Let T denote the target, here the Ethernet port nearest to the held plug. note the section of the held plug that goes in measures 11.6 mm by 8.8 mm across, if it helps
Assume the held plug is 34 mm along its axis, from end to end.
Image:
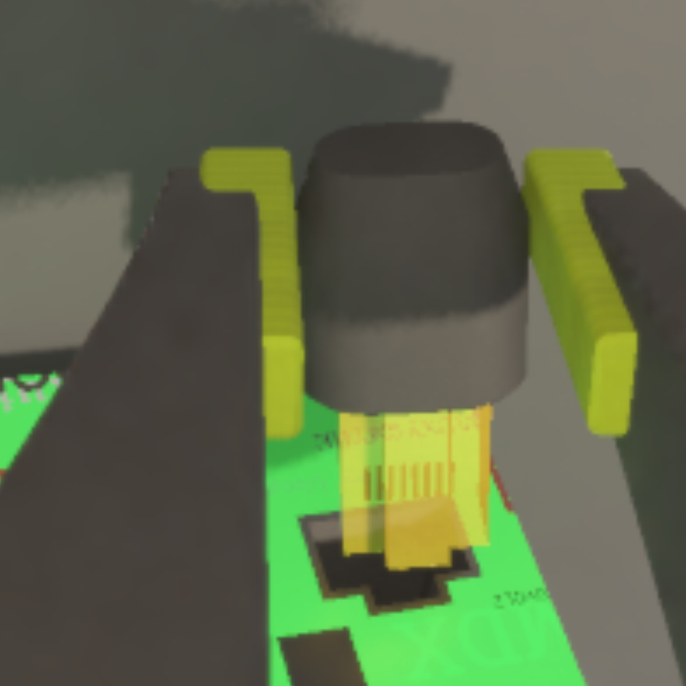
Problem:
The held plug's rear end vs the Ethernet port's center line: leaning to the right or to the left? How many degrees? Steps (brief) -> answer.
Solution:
Leading end at [412, 527]
30 mm back along its center line: [409, 202]
If it were straight, that would be at [477, 265]
The difference has a component of 82.0 px to the left
At about 13.96 px/mm, that's 82.0 / 13.96 = 5.9 mm
Its rear end leans asin(5.9 / 30) = 11° that way, so its leading end points to the right
=> 11° left

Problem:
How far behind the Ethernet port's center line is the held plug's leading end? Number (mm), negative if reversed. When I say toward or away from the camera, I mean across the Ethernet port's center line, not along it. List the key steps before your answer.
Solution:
Leading end at [412, 527], Ethernet port at [389, 546]
Gap along the axis ≈ 3.6 mm
Pushed straight in, it lands at [405, 553]
Its miss has a component of 2.5 px toward the viewer
Scale that way ≈ 9.39 px/mm
Offset = 2.5 / 9.39 = 0.3 mm
=> -0.3

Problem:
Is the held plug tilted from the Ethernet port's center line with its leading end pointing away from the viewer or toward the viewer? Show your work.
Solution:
If it were straight, the held plug would be seen about 39° from end-on
It's seen about 52° from end-on
Its rear end leans 52 - 39 = 13° away from the viewer, so its leading end points toward the viewer
=> Toward

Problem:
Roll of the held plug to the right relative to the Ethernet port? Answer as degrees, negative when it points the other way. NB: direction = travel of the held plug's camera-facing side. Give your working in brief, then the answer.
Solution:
Across its leading end, its midline runs from [342, 531] to [482, 522]
Matched to the Ethernet port, that would run from [344, 540] to [479, 513]
So it's rolled about 13° to the left
=> -13

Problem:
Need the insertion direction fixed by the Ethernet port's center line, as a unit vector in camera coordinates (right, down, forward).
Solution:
[-0.08, 0.76, 0.65]

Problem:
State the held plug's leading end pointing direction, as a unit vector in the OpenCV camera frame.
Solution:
[0.06, 0.90, 0.44]

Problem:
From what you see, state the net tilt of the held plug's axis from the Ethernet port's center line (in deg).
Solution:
17
